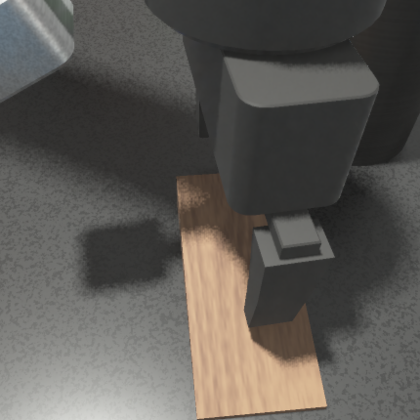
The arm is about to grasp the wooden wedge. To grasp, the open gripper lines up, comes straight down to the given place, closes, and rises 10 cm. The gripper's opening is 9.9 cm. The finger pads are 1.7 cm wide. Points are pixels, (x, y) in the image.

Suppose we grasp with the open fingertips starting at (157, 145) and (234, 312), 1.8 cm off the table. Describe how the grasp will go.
It slips out of the fingers as they lift.
